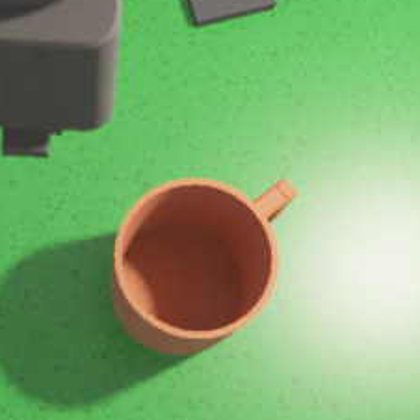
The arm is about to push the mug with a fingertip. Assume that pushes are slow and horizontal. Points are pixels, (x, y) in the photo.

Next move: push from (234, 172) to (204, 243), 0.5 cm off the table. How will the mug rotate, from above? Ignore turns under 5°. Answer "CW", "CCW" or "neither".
neither
